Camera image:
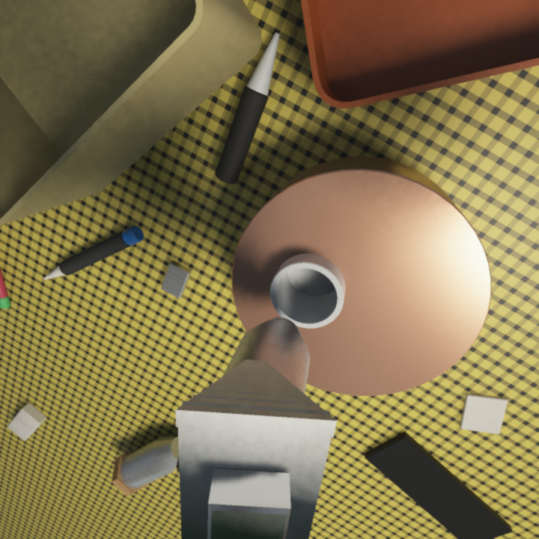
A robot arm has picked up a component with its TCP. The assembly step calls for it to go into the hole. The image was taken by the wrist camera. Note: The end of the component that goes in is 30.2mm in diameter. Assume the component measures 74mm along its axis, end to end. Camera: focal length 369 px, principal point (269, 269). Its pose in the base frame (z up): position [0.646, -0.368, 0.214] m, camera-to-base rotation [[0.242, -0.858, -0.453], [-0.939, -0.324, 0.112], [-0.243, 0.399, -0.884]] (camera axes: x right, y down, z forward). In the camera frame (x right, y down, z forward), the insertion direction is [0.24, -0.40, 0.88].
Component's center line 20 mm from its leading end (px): (272, 358)

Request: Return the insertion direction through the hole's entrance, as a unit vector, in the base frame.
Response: [0.00, 0.00, -1.00]

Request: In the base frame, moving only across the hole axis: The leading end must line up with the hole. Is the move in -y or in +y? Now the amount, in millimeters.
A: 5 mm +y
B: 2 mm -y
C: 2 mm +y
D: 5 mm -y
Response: D
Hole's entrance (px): (305, 296)

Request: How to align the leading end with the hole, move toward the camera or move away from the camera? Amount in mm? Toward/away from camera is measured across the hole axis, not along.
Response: Toward, 13 mm

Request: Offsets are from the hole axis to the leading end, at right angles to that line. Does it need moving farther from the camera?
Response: No.

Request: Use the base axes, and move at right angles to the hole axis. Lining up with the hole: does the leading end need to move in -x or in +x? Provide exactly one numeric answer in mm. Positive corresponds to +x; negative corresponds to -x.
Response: 13
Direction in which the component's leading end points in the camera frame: [0.19, -0.32, 0.93]
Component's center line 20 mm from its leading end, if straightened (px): (269, 361)
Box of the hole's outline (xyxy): [275, 268, 337, 323]

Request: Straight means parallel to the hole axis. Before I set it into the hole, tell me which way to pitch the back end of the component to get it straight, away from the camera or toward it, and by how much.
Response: Away from the camera by 6°
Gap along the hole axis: 18 mm
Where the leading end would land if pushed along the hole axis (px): (288, 314)
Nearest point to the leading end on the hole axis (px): (299, 315)

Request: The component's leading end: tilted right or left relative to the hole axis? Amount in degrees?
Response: Left, 2°

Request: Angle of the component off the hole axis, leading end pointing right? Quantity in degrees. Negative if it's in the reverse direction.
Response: -2
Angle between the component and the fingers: 12°
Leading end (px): (280, 334)

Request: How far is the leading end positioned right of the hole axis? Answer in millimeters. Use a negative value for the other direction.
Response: -5
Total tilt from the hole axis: 6°
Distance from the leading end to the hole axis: 14 mm
